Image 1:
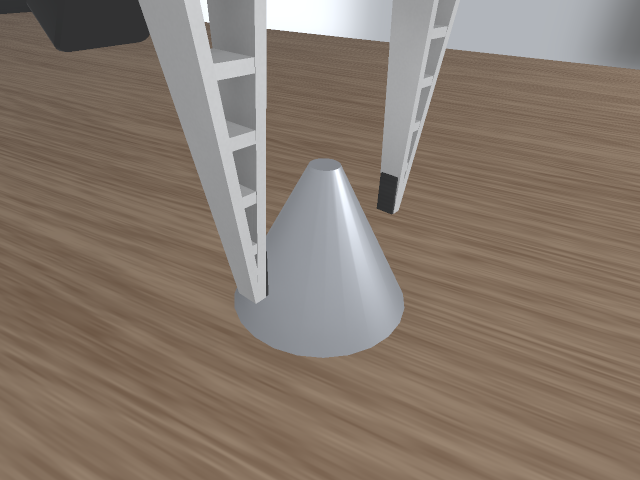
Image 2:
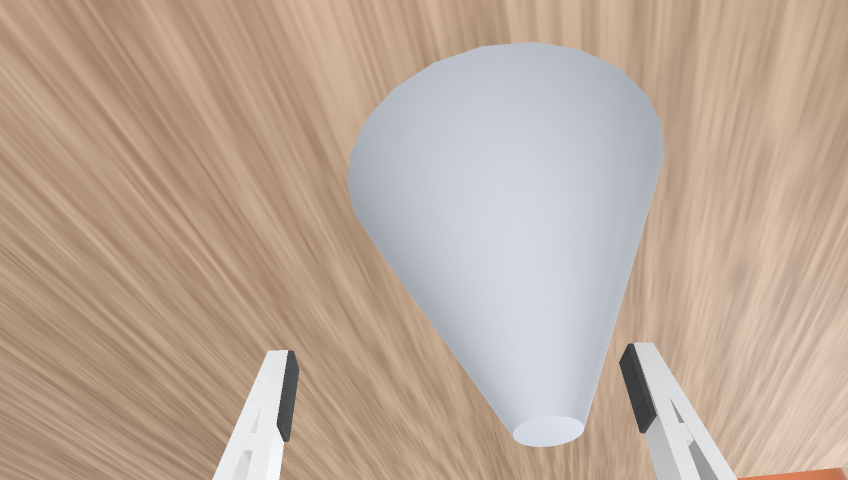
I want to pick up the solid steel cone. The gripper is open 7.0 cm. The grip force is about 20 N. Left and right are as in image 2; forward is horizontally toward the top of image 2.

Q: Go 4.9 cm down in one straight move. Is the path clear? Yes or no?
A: No
